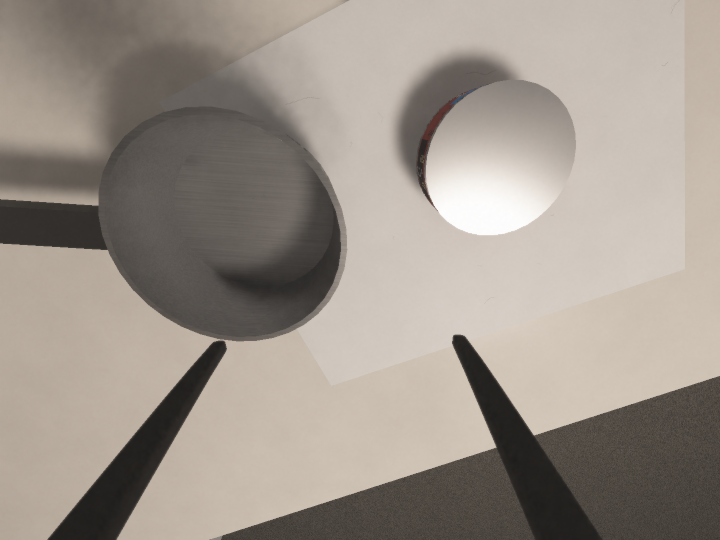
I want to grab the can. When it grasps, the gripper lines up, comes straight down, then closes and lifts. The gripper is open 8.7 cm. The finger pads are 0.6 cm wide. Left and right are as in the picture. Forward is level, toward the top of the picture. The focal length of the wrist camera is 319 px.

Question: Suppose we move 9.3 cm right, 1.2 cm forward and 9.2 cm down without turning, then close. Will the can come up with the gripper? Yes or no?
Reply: No

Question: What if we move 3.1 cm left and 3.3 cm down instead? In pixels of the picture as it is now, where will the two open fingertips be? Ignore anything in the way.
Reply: [186, 302] and [368, 297]

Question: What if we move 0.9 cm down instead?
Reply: [234, 331] and [446, 325]

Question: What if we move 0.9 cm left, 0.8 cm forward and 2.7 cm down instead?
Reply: [226, 294] and [419, 289]

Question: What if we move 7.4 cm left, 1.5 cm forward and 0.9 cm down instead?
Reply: [39, 299] and [260, 293]
